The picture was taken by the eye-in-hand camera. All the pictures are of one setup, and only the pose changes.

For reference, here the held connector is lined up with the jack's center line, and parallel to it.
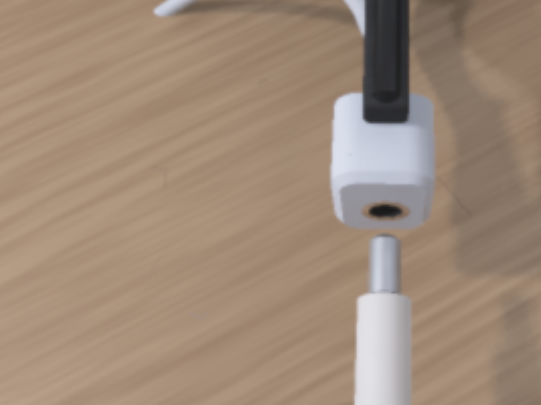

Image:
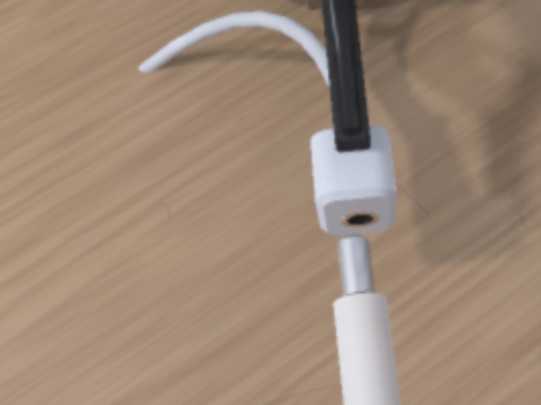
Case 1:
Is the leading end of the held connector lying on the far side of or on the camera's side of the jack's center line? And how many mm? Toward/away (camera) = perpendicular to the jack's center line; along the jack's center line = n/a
32 mm to the camera's side
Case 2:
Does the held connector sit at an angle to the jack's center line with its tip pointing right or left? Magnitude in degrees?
1° left
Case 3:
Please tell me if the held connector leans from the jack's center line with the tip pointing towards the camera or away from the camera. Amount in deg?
2° towards
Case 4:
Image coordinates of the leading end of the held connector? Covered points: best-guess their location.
[352, 238]

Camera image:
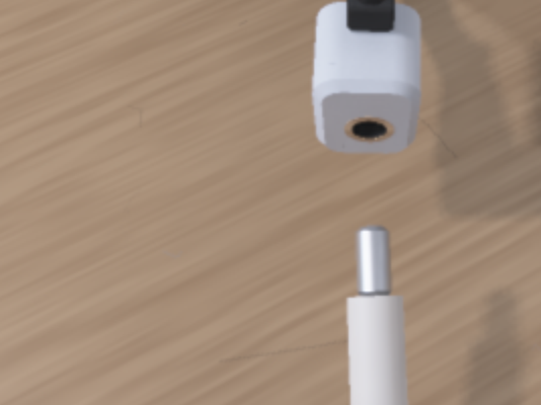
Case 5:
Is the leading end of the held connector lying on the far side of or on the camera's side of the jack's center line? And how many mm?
2 mm to the far side
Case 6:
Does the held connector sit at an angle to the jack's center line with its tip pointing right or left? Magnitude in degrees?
4° left
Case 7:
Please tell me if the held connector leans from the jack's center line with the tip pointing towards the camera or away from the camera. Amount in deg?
15° towards
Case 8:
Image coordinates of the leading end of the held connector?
[372, 227]

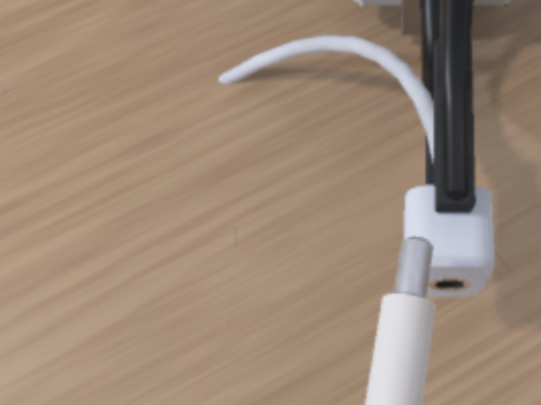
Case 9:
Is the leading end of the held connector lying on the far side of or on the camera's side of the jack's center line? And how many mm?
26 mm to the camera's side
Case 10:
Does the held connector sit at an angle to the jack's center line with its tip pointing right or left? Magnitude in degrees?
8° right
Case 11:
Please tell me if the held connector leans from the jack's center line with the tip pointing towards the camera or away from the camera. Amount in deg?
1° away
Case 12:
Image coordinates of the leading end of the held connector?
[417, 240]

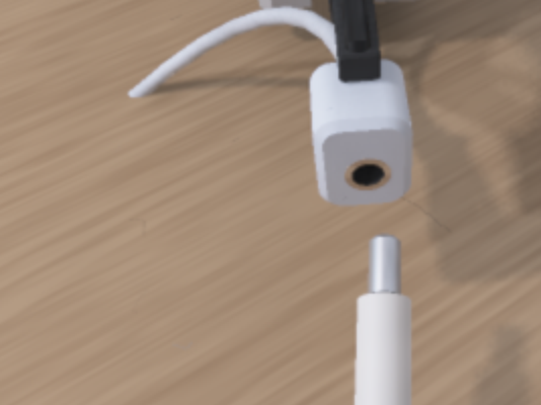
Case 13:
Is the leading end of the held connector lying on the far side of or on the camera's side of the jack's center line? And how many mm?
3 mm to the far side
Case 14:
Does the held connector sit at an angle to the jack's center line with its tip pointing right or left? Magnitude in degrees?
7° right
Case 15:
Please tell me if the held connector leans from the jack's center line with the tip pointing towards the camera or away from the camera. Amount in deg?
15° towards
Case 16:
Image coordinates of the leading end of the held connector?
[385, 238]

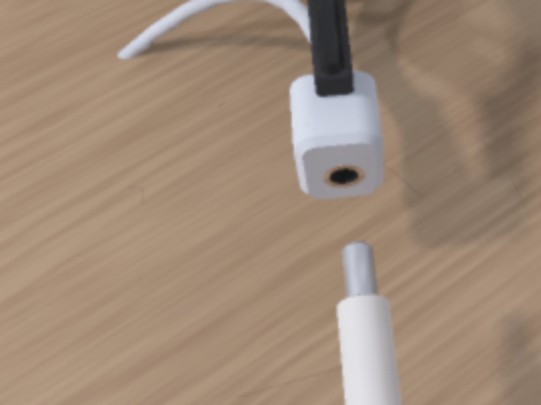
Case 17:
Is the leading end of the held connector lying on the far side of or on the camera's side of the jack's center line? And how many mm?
9 mm to the camera's side
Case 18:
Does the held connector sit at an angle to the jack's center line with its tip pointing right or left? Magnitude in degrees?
0°
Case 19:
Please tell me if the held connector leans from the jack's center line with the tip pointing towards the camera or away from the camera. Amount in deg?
0°
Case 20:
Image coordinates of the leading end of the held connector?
[357, 246]

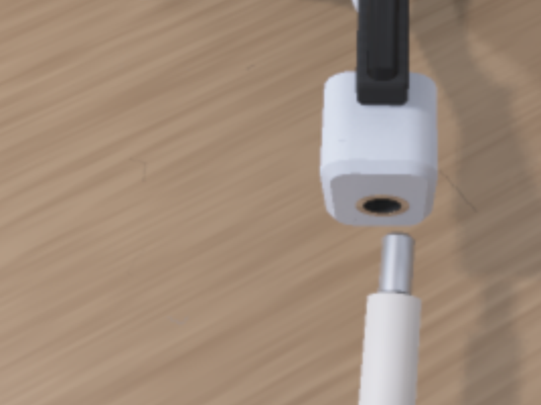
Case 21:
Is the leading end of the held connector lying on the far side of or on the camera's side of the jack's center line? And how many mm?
12 mm to the far side
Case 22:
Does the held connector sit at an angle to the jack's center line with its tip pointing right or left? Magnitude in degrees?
3° right
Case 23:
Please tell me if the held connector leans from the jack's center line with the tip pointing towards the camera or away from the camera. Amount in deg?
3° towards
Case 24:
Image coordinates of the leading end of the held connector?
[399, 235]

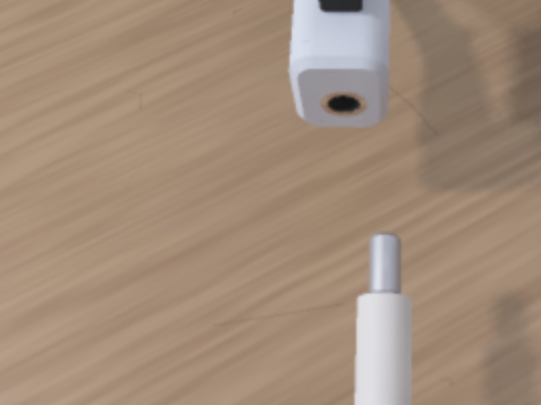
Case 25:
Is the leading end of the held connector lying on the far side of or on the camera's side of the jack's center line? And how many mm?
2 mm to the far side
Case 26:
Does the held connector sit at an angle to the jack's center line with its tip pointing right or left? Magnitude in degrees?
0°
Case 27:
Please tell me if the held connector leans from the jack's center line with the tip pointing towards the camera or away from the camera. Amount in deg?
2° towards
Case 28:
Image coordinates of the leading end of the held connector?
[385, 235]
